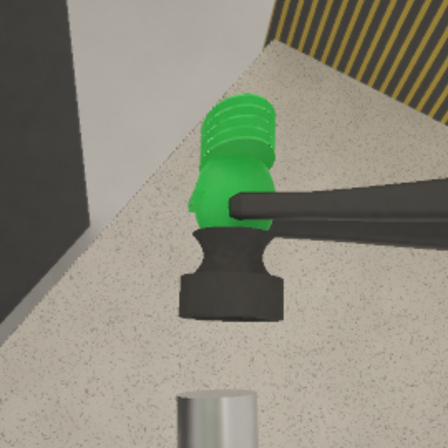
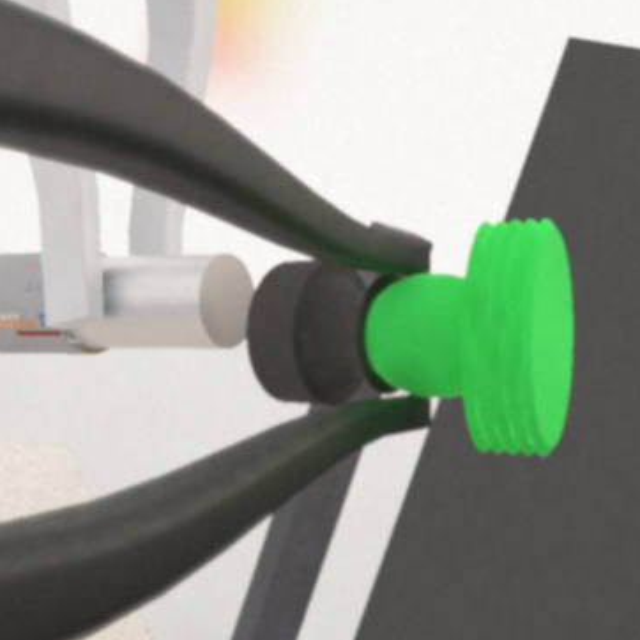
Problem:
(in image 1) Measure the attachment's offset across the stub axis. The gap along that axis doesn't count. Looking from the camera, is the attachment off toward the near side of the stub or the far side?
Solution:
Far side
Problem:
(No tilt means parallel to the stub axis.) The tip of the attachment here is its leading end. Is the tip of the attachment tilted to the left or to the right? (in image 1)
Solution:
The tip is tilted to the left.
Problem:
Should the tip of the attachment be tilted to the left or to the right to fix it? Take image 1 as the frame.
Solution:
The tip should be tilted to the right.
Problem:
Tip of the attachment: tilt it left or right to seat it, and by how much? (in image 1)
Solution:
Right by 4°
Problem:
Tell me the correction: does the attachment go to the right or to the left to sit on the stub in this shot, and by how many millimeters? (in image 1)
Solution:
To the left, 3.9 millimeters
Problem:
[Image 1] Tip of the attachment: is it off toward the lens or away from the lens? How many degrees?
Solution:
Toward the lens, 2°
